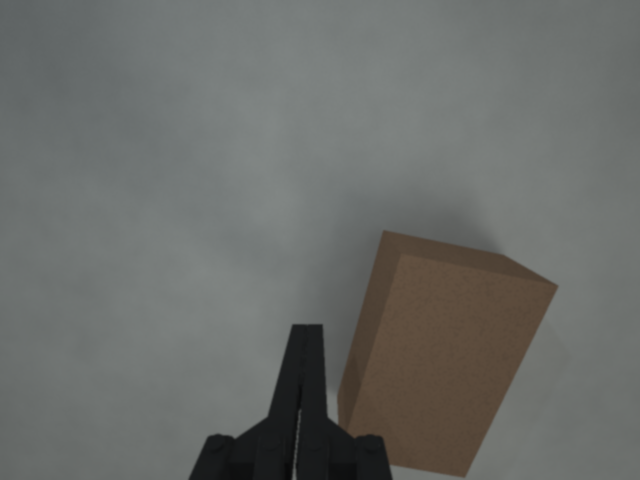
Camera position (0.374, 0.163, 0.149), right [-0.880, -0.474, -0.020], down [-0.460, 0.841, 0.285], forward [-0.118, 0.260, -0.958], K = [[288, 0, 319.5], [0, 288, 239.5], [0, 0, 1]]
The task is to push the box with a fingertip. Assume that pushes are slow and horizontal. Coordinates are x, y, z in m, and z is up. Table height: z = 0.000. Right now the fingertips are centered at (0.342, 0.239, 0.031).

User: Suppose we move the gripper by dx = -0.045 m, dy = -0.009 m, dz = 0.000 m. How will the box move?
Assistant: It slides along with almost no turn.

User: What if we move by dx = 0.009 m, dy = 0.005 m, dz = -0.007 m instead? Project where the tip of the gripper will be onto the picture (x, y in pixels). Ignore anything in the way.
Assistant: (287, 325)

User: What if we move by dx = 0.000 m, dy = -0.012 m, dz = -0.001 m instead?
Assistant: (319, 313)
